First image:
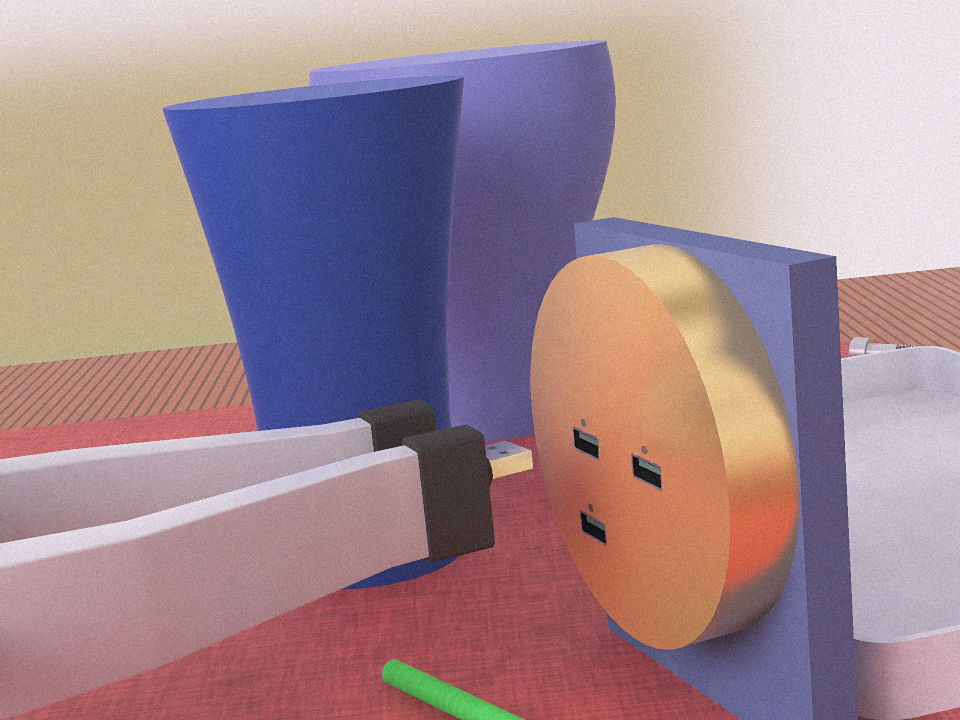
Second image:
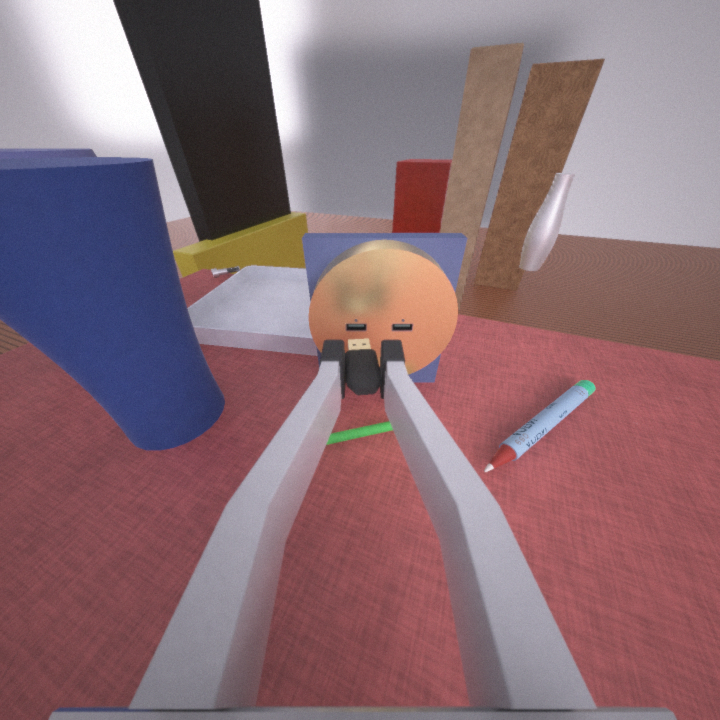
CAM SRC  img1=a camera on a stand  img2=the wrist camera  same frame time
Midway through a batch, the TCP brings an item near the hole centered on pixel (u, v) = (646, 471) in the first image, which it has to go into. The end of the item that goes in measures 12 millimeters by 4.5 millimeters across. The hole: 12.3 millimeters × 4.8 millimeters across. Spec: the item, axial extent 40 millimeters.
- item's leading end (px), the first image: (519, 454)
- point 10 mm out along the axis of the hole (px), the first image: (607, 481)
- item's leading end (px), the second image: (358, 342)
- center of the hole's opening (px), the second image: (402, 327)
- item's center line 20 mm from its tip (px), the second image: (361, 363)
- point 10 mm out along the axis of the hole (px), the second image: (404, 336)
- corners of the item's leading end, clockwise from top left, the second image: (347, 339), (368, 338), (368, 344), (348, 345)
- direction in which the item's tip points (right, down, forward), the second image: [-0.10, -0.63, 0.77]
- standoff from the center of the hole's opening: 18.4 mm
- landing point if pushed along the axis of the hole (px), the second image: (358, 325)
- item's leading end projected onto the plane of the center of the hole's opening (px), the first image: (588, 438)

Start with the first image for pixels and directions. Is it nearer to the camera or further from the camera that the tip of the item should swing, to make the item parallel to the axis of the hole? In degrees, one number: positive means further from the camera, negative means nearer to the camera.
-5

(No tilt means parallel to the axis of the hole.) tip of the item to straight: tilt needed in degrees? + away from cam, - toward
-5°

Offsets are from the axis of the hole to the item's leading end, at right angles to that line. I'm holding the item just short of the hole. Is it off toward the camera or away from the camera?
It's off away from the camera.

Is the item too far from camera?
Yes

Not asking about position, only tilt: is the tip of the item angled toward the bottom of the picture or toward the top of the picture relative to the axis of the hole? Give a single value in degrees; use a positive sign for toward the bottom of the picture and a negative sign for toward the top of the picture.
-2

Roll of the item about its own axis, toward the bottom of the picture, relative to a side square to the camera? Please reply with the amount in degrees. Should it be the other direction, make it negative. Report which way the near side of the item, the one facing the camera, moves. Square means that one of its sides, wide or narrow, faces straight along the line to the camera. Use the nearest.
19
